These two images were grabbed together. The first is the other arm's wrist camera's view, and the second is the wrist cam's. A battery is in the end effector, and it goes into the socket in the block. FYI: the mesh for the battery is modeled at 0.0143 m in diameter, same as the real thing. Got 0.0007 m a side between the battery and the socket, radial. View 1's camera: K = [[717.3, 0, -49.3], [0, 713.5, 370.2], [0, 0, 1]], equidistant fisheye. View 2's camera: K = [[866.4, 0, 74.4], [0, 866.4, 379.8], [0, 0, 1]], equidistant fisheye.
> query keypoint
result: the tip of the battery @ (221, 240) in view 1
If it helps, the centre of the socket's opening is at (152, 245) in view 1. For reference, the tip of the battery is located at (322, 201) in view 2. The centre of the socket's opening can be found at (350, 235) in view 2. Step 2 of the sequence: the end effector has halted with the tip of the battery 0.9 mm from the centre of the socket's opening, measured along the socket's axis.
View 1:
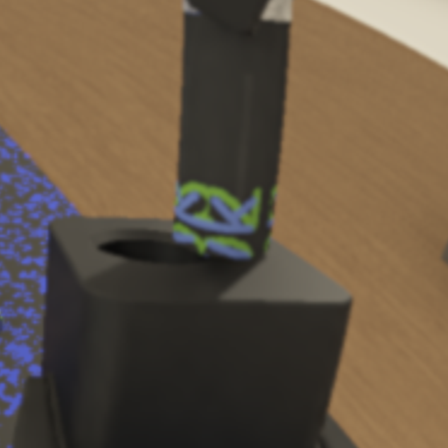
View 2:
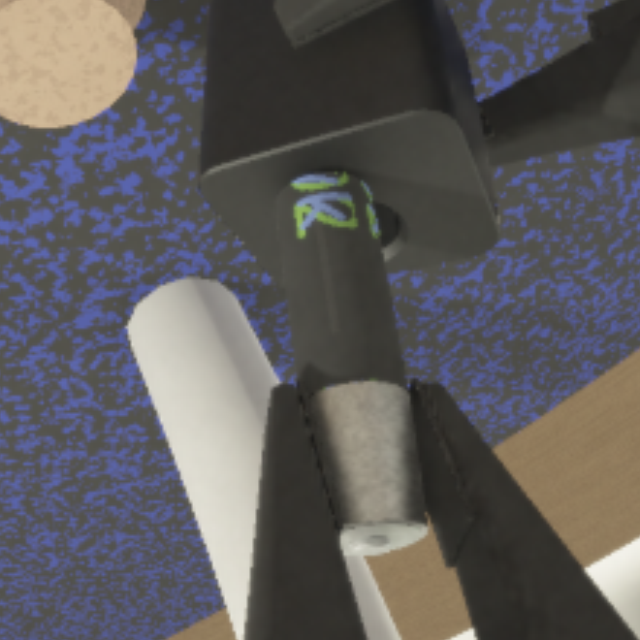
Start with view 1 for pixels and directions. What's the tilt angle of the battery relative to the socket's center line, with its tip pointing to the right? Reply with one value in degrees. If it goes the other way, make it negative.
+1
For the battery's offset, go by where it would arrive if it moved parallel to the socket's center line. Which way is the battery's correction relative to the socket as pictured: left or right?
Left
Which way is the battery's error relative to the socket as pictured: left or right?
Right
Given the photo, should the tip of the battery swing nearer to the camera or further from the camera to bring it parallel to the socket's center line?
Nearer
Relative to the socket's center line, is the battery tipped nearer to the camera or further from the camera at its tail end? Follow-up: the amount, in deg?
7° nearer
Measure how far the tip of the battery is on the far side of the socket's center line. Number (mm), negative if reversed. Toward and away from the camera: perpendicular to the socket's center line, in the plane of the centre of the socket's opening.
+4.0
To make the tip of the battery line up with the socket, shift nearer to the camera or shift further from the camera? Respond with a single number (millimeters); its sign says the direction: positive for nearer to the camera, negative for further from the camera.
+4.0
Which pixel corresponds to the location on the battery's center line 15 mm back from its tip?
(230, 140)
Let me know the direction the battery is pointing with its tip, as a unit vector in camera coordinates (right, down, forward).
[0.05, 0.85, 0.53]
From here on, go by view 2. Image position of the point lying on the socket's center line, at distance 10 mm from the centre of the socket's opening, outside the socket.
(352, 290)
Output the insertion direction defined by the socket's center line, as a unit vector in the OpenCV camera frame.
[0.13, -0.90, 0.42]
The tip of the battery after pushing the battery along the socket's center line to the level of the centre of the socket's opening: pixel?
(322, 196)
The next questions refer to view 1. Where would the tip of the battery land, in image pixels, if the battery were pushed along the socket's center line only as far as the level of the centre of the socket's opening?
(220, 246)
